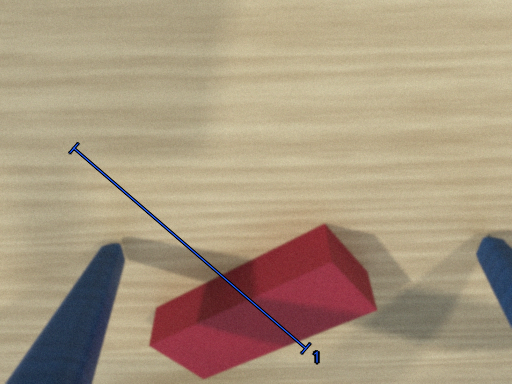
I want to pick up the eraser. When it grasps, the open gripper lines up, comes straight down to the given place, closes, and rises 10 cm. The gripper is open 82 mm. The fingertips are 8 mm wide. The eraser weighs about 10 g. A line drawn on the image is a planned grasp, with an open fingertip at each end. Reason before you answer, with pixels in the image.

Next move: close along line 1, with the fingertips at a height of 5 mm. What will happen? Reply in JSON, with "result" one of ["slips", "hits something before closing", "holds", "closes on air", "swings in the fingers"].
Open fingertips: [73, 148] and [305, 348]
Way in: clear.
The fingers overlap it by 6 mm from their tips.
Width at the pads: 20 mm
Once gripped, the pads press on it head-on.
Weight: about 10 g
Center of mass: [258, 308], 0 mm horizontally from the middle of where it's gripped
The pads can hold that.
Answer: {"result": "holds"}
